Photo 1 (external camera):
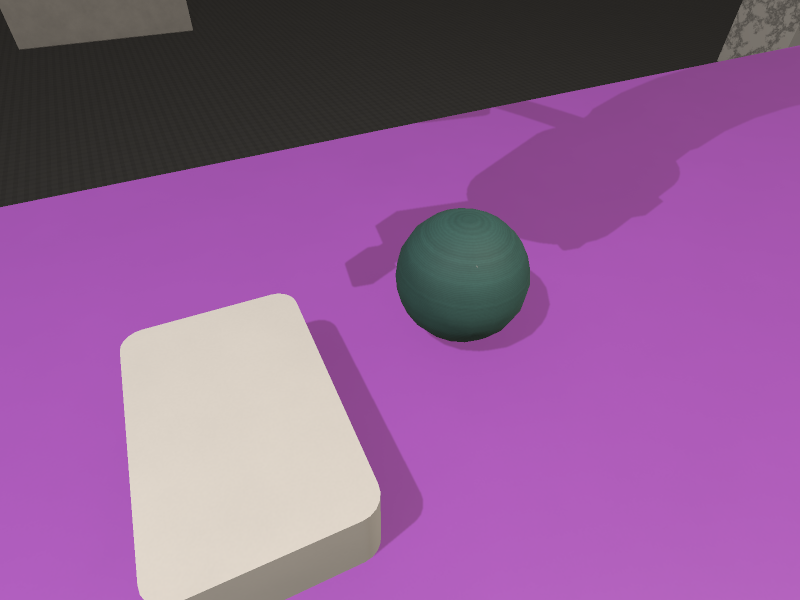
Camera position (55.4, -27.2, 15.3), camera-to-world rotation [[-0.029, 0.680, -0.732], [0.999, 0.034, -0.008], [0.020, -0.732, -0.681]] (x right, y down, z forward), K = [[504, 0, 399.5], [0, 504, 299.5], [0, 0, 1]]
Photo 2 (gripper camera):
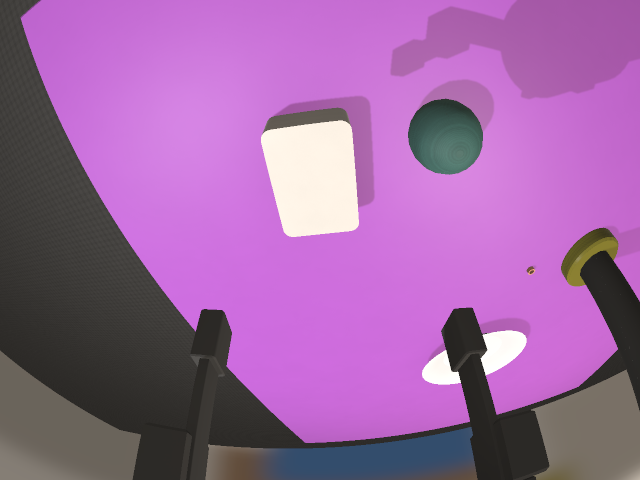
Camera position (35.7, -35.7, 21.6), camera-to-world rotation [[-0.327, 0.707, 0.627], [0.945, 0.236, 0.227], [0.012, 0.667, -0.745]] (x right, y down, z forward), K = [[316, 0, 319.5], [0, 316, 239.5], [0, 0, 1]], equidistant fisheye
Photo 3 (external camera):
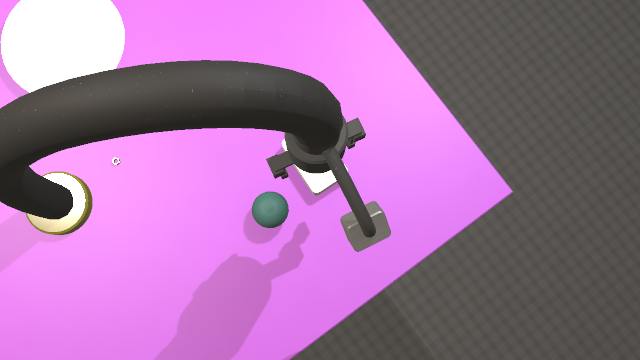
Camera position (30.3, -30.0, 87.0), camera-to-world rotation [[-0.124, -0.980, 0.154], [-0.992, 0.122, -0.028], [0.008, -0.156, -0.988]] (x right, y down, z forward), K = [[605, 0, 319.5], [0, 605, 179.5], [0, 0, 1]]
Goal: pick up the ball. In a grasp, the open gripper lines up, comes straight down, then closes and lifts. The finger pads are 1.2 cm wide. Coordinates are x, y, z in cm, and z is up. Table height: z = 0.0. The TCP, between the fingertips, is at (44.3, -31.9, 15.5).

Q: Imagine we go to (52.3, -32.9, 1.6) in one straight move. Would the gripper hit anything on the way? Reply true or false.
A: true
